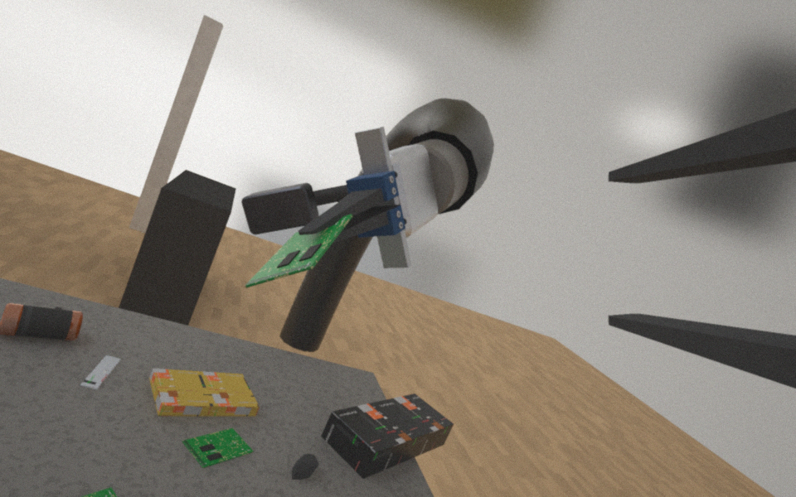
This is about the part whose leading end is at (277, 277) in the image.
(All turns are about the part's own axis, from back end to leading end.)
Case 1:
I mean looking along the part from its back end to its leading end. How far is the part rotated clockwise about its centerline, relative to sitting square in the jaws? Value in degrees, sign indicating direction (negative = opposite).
10
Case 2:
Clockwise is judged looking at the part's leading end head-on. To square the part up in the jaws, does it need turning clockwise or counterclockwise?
clockwise
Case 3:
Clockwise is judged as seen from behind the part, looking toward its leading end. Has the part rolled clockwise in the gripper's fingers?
yes
